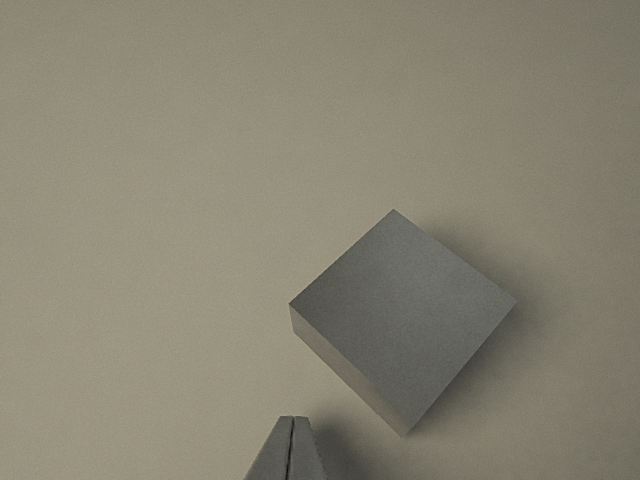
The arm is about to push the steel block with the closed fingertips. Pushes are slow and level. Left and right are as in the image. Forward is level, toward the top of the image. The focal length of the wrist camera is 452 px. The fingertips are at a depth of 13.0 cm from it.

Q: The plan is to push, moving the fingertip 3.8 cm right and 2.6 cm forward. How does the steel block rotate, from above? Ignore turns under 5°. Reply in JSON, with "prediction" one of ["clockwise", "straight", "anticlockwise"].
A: {"prediction": "anticlockwise"}

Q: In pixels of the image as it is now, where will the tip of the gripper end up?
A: [416, 339]

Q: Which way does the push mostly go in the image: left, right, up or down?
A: right

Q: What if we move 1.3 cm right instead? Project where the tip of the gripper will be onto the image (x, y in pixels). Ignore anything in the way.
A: [340, 426]
